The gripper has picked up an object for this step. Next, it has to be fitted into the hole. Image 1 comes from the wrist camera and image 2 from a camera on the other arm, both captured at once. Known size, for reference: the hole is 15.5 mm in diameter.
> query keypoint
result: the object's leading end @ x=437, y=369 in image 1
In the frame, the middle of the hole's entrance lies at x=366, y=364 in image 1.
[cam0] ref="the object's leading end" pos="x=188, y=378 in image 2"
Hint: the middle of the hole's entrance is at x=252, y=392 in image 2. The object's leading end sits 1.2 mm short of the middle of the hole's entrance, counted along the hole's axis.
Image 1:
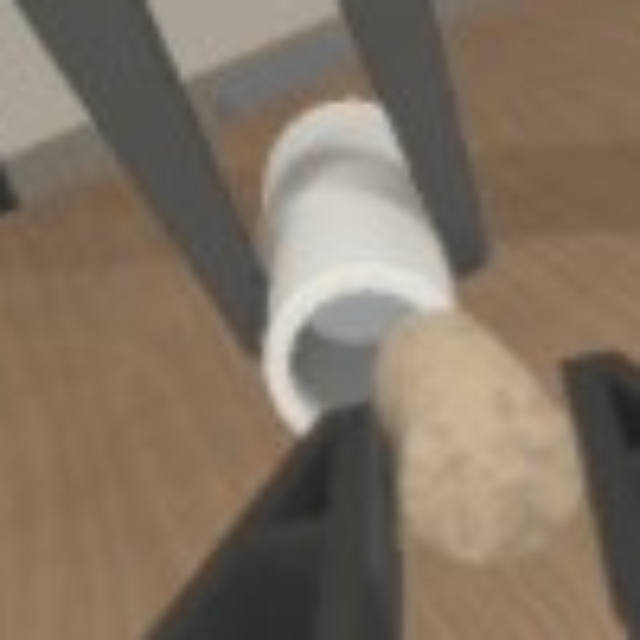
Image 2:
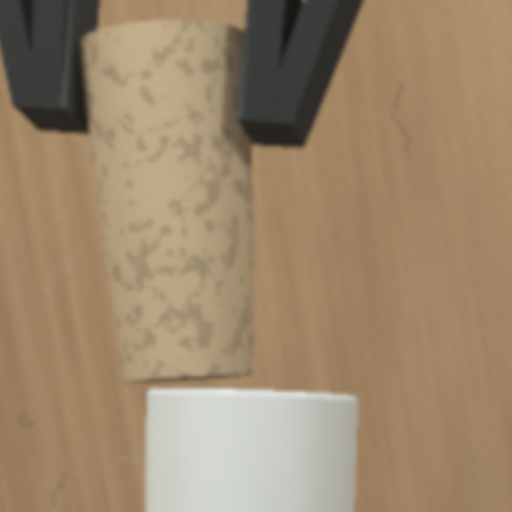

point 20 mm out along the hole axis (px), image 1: x=373, y=436
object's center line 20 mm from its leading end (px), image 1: x=470, y=434
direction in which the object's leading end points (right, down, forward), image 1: [-0.09, -0.26, 0.96]
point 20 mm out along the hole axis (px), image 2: x=258, y=173
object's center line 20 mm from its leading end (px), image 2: x=172, y=162
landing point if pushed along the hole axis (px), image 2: x=188, y=391
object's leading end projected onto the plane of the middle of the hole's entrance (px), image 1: x=436, y=365
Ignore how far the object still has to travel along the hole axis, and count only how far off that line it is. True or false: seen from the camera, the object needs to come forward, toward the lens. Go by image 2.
True
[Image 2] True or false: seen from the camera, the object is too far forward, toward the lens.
False
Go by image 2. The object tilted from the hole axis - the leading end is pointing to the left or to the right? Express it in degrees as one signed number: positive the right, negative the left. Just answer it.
5
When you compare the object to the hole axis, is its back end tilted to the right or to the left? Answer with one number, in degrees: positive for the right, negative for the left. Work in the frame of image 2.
-5
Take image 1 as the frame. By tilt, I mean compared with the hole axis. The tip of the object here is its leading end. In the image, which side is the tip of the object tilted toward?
Left
